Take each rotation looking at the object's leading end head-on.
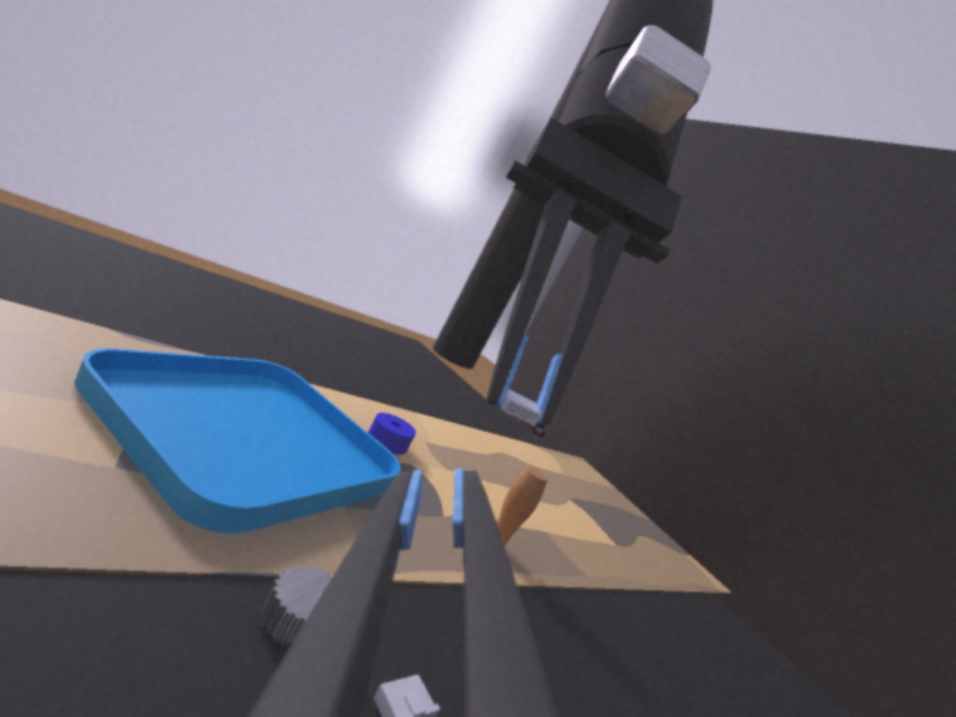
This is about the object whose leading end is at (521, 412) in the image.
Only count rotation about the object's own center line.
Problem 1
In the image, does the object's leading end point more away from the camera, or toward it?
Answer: Toward
